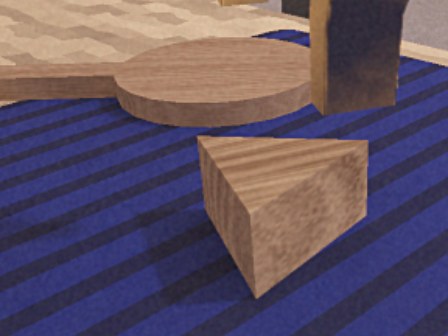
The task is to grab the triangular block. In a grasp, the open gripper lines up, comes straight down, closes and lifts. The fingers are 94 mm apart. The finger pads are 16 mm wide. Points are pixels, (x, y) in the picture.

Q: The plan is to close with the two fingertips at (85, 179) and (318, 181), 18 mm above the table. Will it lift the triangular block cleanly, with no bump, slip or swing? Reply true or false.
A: false
